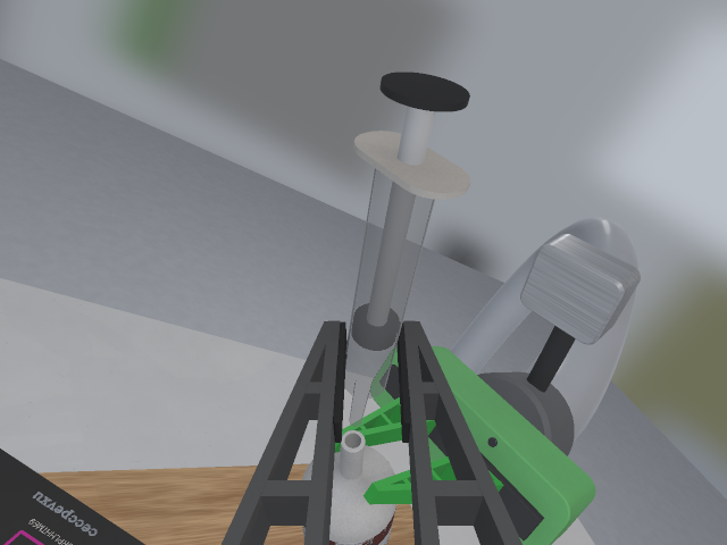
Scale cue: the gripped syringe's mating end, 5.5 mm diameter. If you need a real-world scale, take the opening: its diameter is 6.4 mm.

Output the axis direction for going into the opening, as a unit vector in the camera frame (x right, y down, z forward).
[-0.06, 0.76, 0.64]

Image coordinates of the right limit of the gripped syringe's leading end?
(361, 421)

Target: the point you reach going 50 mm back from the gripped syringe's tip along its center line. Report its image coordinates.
(376, 322)

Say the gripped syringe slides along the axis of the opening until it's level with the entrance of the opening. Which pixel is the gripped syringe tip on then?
(353, 447)

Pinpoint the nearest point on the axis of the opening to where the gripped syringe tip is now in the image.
(354, 413)

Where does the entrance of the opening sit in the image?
(353, 440)

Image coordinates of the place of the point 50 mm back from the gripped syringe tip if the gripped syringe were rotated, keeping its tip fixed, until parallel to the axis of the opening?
(362, 321)

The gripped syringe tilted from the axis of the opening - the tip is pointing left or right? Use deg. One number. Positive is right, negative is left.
-4

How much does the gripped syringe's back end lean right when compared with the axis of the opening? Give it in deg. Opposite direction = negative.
4

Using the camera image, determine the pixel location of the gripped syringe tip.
(355, 421)

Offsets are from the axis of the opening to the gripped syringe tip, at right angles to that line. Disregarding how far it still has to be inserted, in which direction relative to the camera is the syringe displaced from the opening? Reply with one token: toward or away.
toward

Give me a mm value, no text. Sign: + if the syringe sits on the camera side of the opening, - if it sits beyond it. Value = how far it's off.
3.0

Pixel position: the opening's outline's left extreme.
(344, 440)

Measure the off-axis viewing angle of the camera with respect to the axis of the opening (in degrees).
31 degrees

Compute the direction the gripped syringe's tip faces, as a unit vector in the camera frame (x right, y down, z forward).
[-0.14, 0.76, 0.64]
